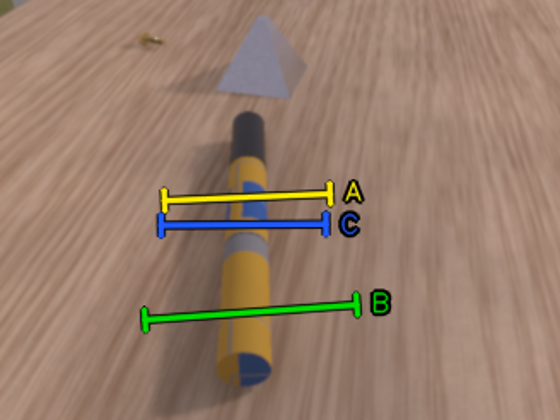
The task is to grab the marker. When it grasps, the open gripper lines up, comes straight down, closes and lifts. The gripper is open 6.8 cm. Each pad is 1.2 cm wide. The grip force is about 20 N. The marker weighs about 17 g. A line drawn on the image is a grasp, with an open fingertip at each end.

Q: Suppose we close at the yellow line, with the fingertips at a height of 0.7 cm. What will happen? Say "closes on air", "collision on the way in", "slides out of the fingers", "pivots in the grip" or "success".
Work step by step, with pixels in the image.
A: Open fingertips: (164, 200) and (330, 193)
Way in: clear.
The fingers overlap it by 0.9 cm from their tips.
Width at the pads: 1.6 cm
Once gripped, the pads press on it head-on.
Weight: about 17 g
Center of mass: (246, 215), 1.3 cm horizontally from the middle of where it's gripped
The pads can hold that.
Answer: success
